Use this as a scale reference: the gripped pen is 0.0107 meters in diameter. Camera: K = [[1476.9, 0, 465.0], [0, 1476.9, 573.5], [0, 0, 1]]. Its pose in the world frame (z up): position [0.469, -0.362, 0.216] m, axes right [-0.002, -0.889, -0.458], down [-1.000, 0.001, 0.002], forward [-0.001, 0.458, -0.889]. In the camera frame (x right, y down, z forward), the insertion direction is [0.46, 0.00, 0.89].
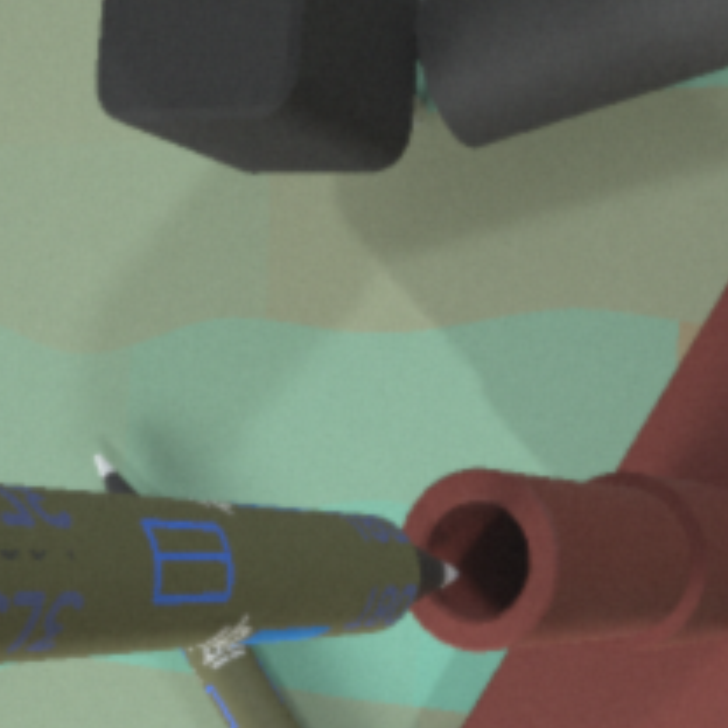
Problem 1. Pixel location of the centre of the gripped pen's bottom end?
(451, 574)
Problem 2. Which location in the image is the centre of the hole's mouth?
(474, 559)
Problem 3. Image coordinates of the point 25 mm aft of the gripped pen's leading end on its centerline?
(336, 574)
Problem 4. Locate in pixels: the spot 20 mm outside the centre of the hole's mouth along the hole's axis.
(372, 558)
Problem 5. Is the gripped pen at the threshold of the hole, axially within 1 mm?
Yes
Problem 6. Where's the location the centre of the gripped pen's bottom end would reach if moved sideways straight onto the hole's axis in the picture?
(473, 559)
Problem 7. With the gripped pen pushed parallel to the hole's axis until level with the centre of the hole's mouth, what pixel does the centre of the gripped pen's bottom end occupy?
(452, 573)
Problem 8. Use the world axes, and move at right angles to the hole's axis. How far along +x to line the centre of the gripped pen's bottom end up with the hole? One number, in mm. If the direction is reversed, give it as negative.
+1.4
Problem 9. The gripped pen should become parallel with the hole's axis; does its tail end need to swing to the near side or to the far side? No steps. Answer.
Far side
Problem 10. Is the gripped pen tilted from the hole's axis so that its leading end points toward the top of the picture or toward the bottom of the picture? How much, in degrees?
0°
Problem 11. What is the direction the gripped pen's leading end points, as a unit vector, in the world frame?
[0.00, 0.08, -1.00]
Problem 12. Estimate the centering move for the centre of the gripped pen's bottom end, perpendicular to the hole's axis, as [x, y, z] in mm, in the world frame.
[1.4, -2.5, 0.0]
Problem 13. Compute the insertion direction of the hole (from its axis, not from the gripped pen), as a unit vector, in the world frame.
[0.00, 0.00, -1.00]
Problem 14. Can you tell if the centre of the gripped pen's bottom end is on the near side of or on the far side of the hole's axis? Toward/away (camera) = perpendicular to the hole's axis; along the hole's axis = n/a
Far side
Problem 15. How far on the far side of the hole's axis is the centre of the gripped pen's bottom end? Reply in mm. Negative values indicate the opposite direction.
+2.5
